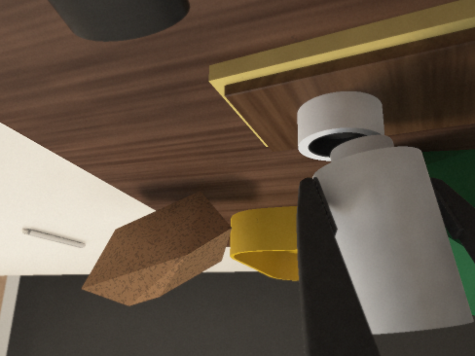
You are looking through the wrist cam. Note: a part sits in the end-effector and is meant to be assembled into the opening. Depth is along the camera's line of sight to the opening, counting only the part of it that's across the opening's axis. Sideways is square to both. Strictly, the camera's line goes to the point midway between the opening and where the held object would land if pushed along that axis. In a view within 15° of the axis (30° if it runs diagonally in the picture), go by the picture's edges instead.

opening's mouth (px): [340, 145]
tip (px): [359, 146]
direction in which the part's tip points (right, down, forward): [-0.12, -0.95, 0.30]
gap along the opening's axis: 2 mm

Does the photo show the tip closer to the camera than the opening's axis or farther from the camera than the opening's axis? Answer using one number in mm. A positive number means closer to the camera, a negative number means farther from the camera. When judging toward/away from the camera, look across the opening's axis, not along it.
2

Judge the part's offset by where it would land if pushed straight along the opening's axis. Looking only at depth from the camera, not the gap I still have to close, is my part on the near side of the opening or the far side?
It's on the near side.
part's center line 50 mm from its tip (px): [405, 319]

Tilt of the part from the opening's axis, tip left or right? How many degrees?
left, 10°
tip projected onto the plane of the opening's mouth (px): [359, 141]

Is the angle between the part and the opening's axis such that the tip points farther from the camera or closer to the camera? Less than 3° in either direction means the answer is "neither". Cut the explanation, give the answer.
closer
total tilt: 11°
